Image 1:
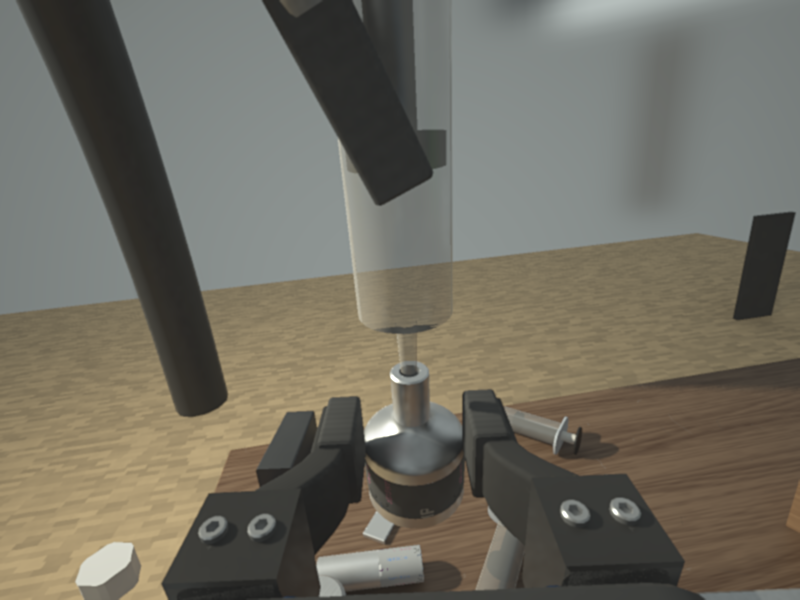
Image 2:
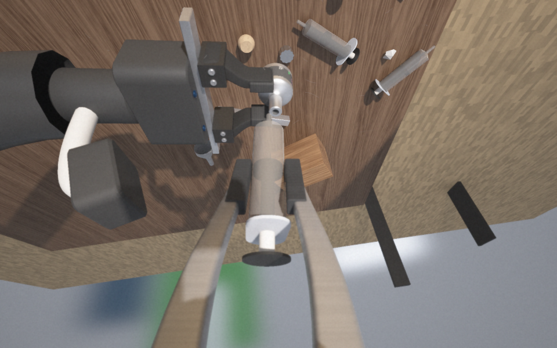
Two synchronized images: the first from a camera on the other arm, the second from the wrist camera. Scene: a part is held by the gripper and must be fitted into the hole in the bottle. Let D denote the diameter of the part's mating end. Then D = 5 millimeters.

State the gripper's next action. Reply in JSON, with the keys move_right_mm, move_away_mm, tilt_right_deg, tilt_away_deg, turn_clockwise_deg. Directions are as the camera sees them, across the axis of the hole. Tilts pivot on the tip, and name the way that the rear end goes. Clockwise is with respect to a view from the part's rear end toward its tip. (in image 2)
{"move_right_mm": 5.0, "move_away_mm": 0.3, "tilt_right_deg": 0, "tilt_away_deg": 0, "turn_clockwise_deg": 0}
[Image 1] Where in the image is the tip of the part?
[409, 369]
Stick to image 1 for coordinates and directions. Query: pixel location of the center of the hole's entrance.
[409, 370]
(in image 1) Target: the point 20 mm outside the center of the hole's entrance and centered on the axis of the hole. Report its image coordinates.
[405, 302]
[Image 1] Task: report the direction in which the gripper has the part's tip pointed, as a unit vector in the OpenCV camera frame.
[0.06, 0.90, 0.43]
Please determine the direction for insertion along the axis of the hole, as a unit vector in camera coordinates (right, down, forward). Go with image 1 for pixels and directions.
[0.06, 0.90, 0.43]
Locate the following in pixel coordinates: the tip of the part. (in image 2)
[269, 115]
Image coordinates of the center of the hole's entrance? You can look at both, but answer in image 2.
[275, 112]
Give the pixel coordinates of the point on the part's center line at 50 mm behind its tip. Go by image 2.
[268, 169]
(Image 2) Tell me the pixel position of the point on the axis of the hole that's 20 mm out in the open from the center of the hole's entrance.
[275, 131]
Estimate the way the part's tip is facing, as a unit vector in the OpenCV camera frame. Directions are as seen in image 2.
[-0.01, -0.84, 0.55]
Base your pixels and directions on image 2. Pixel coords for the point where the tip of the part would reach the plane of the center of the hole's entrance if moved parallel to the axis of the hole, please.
[269, 111]
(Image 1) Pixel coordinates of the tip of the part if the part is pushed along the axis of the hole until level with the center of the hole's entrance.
[409, 382]
